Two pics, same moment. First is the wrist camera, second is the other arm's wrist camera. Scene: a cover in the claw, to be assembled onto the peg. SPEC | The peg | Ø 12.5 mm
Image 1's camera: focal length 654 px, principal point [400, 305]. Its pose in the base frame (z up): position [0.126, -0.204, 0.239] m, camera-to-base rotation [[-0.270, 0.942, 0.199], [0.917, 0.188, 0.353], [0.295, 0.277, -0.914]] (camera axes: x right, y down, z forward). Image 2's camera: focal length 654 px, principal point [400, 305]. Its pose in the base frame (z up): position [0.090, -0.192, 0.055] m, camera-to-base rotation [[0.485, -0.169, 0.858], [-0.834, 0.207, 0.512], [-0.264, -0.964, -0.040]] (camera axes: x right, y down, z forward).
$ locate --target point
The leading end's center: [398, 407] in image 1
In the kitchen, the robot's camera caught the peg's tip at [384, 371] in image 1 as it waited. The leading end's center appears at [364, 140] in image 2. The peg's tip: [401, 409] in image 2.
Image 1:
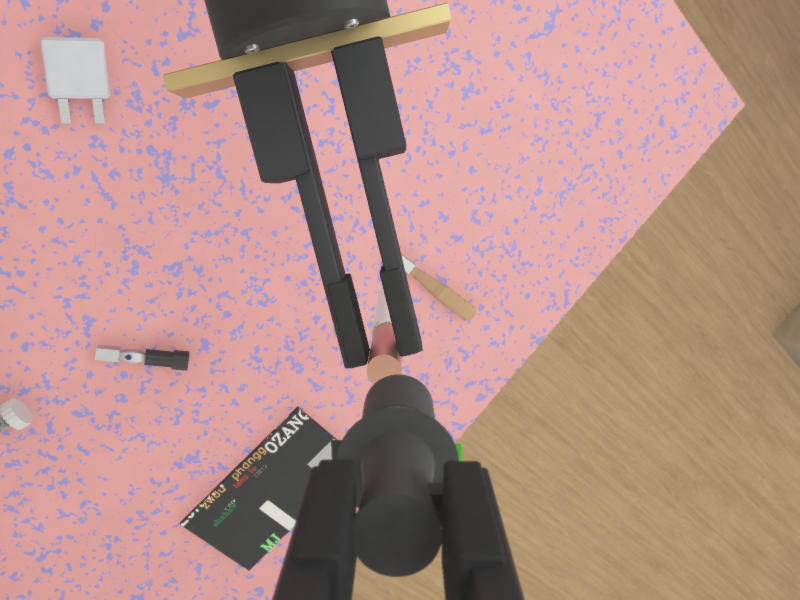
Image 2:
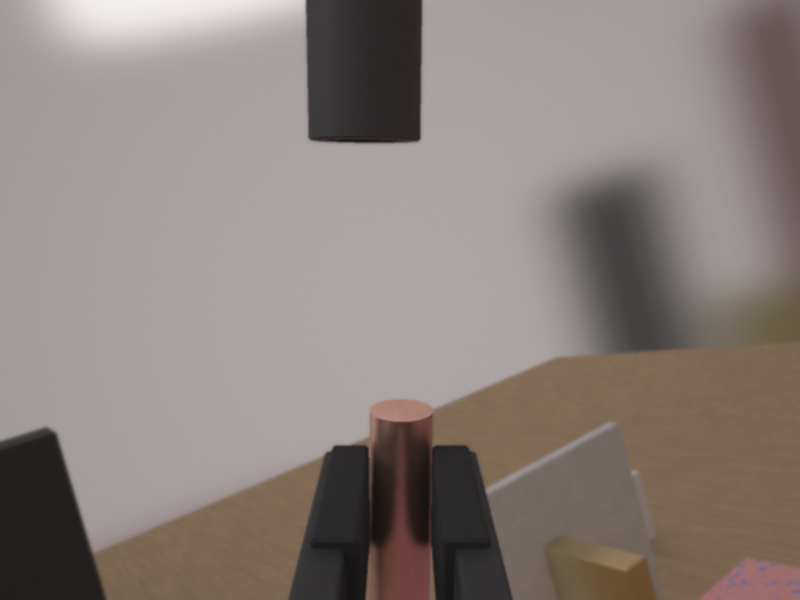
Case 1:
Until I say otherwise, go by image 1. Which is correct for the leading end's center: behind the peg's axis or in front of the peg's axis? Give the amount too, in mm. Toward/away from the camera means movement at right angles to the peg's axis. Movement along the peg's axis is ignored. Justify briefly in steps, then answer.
Image 1: leading end at [398, 407], peg at [384, 371]
Image 2: leading end at [364, 140], peg at [401, 409]
Let g be the gap along the axis, d the offset away from image 1's camera, and s the offset to the right in image 1
s ≈ 5.2 mm
In image 1 it looks 9.6 mm out along the axis: 0.3 g + 0.95 d - 0.03 s = 9.6
In image 2 it looks 46.1 mm out along the axis: 0.94 g + 0.34 d + 0.1 s = 46.1
Solving: g = 50.5 mm, d = -5.7 mm
Answer: 5.7 mm in front
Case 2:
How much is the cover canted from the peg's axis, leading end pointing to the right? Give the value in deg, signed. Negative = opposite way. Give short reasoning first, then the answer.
Leading end at [398, 407]
50 mm back along its center line: [397, 494]
If it were straight, that would be at [397, 494]
The difference has a component of 0.0 px to the left
At about 4.86 px/mm, that's 0.0 / 4.86 = 0.0 mm
Its tail end leans asin(0.0 / 50) = 0° that way
Answer: 0
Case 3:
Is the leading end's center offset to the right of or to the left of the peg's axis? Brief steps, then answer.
Leading end at [398, 407], peg at [384, 371]
Gap along the axis ≈ 50.8 mm
Pushed straight on, it lands at [399, 356]
Its miss has a component of 14.6 px to the right
Scale that way ≈ 2.8 px/mm
Offset = 14.6 / 2.8 = 5.2 mm
Answer: Right
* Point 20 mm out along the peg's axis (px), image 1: [382, 389]
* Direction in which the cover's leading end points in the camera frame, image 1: [0.00, -0.21, 0.98]
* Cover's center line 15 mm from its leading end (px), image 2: [364, 49]
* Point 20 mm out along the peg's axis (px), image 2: [402, 309]
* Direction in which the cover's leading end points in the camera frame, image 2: [-0.01, 0.98, 0.20]
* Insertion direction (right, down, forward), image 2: [-0.01, 0.98, 0.20]
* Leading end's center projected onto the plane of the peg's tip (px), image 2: [365, 417]
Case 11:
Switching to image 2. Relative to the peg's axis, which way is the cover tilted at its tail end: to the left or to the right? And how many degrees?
0°
